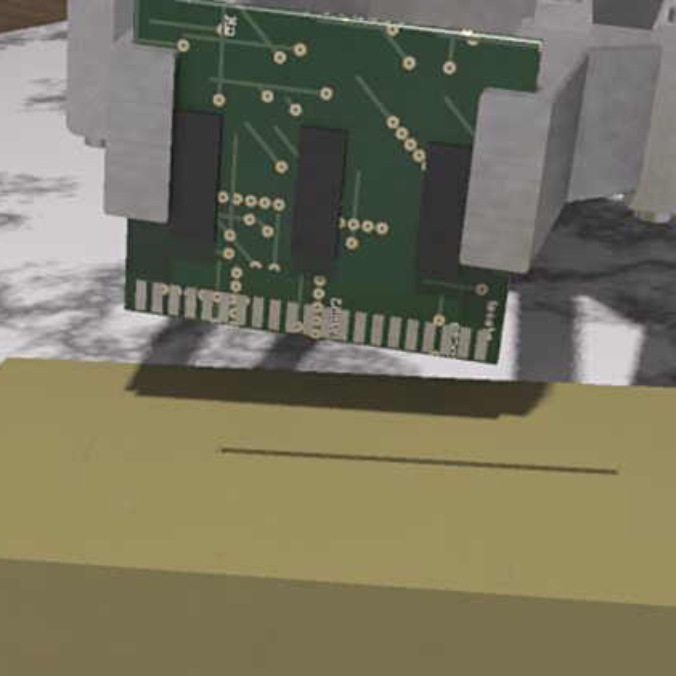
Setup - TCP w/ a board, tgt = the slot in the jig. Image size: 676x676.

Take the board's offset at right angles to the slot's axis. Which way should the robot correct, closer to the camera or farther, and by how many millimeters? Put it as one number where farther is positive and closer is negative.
-13.0 mm
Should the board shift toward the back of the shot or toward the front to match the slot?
Toward the front
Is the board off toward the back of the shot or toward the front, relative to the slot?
Toward the back
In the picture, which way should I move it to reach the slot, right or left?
right
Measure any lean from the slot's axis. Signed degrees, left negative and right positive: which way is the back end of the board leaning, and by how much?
+6.1°
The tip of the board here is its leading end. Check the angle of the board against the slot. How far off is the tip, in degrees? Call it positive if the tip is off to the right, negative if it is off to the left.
-6.1°
